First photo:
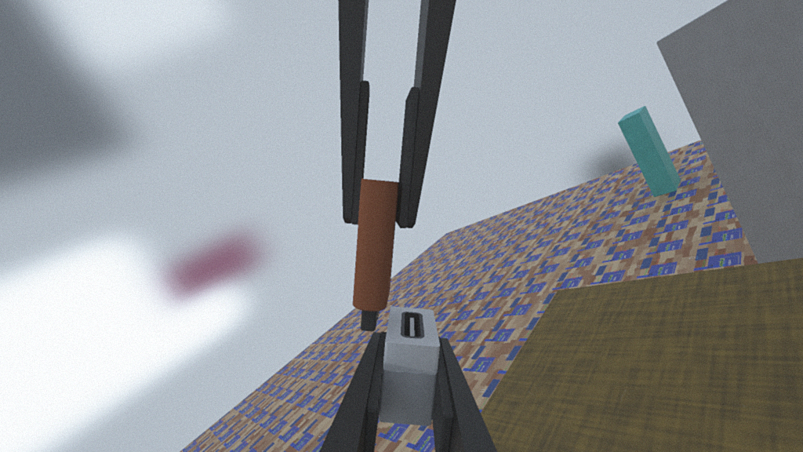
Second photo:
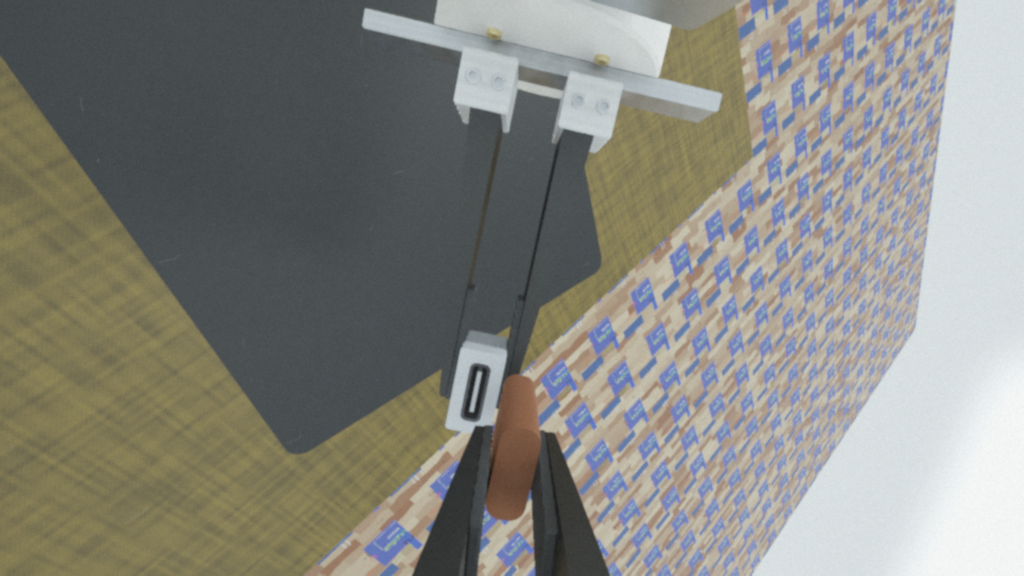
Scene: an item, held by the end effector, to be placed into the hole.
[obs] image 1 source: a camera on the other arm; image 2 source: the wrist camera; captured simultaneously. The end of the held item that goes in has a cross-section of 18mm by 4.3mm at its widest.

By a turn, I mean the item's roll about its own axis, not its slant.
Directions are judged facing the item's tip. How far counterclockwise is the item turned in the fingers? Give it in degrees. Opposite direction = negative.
7
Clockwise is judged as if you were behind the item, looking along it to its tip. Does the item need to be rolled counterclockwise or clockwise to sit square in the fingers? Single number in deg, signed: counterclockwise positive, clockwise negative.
7
